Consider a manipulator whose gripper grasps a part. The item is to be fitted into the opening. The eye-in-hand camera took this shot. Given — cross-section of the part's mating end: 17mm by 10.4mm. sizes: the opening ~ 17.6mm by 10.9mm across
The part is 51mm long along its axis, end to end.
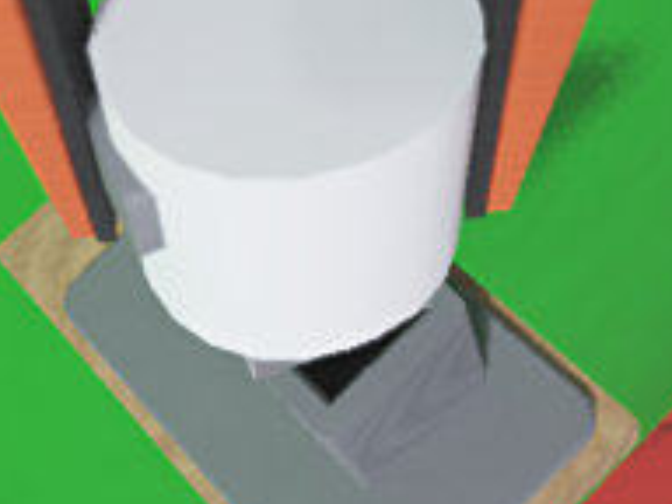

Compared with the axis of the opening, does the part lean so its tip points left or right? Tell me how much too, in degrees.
Left, 12 degrees

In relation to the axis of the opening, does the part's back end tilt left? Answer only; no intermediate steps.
No

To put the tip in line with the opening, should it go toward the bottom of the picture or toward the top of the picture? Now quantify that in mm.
Up, 3.3 mm

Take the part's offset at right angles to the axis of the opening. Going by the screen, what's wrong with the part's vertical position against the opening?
It's low

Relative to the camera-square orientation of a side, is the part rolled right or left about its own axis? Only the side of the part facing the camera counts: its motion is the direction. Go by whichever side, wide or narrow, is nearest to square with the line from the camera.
Right

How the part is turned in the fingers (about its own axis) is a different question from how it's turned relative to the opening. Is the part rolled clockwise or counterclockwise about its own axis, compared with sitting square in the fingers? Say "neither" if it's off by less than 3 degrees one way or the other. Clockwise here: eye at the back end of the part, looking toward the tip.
Counterclockwise

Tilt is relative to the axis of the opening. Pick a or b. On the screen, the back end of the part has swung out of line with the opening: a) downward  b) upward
b

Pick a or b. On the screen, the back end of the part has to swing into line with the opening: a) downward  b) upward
a

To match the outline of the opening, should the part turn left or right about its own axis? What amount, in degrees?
Right, 15 degrees

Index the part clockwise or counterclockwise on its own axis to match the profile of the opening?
Counterclockwise

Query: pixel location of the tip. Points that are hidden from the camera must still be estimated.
[301, 325]

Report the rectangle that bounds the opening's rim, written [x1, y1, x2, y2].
[275, 256, 425, 399]

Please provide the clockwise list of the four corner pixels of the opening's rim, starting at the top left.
[275, 345], [369, 256], [425, 307], [328, 399]

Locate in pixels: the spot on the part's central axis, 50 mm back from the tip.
[285, 38]

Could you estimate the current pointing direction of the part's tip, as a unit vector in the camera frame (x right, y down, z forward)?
[0.06, 0.56, 0.83]

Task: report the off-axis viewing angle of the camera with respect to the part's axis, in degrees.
31 degrees

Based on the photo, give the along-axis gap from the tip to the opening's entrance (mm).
10.3 mm

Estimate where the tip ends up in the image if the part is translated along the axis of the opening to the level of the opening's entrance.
[320, 352]

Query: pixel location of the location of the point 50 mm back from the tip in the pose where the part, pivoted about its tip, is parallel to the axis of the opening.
[165, 125]

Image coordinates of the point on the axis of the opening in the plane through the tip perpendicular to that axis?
[332, 297]
